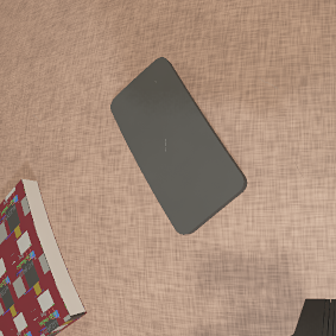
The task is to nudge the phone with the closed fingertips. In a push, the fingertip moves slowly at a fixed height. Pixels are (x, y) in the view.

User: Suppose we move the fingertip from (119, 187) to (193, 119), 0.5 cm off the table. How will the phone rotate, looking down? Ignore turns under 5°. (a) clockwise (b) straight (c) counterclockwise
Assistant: b
